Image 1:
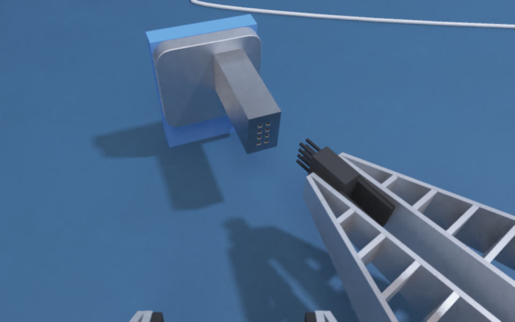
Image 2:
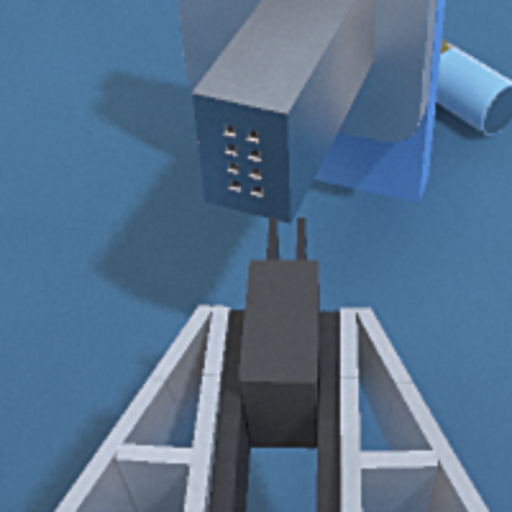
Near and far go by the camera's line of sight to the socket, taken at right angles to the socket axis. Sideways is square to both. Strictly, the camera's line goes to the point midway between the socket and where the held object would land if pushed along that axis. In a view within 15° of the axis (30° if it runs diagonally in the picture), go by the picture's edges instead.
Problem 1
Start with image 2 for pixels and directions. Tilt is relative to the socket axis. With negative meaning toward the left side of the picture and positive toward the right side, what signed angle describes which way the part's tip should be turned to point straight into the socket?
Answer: +17°
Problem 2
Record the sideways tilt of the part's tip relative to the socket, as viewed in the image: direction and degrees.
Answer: Left, 17°
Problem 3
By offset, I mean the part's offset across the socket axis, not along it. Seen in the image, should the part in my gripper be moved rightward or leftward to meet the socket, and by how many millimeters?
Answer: Leftward, 11 mm
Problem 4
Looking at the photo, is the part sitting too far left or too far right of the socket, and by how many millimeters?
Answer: Too far right, 11 mm
